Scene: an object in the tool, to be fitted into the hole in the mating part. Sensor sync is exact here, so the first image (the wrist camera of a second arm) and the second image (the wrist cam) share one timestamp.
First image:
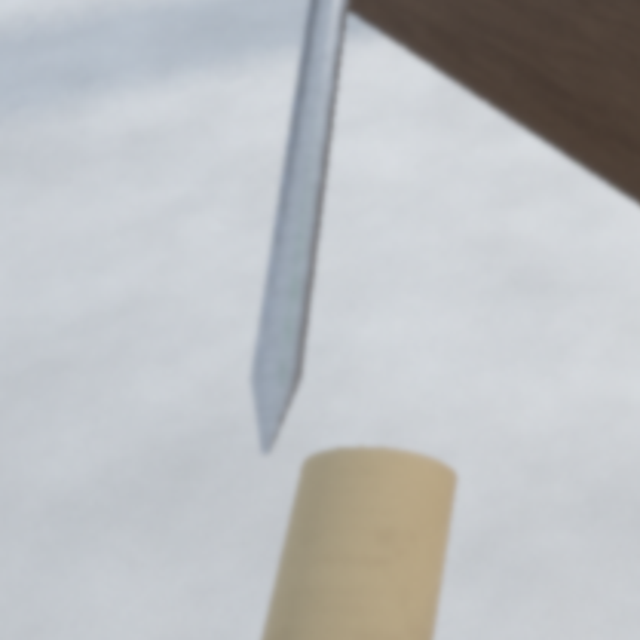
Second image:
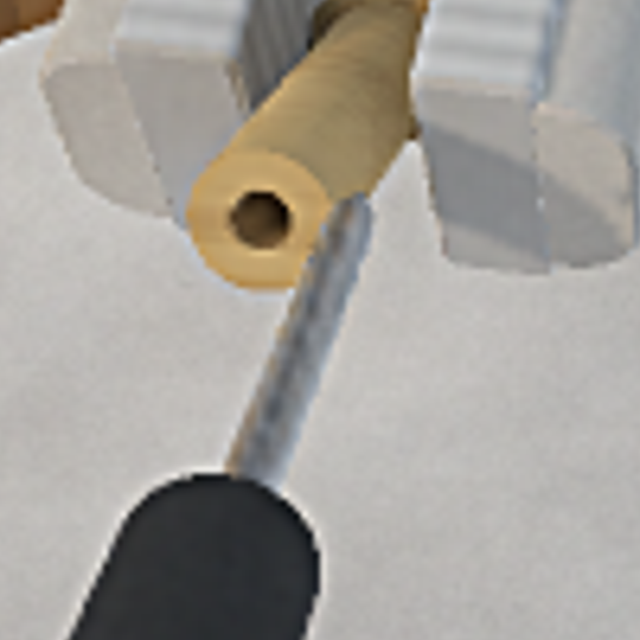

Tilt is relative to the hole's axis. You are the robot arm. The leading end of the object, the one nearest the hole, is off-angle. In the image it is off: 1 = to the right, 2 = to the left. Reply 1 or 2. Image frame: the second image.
2
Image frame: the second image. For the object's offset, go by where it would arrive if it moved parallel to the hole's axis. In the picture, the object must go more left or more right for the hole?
More left
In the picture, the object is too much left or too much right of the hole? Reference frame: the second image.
Too much right
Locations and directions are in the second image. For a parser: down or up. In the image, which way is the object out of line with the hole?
up
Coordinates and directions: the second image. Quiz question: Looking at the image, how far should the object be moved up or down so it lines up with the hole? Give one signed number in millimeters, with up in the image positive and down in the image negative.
-1.9 mm
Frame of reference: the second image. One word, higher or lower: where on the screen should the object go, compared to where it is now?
lower
